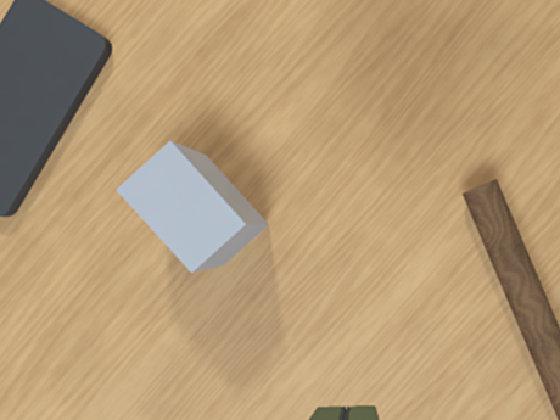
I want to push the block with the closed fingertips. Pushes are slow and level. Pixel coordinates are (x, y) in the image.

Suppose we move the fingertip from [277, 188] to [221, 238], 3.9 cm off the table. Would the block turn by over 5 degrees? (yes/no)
yes
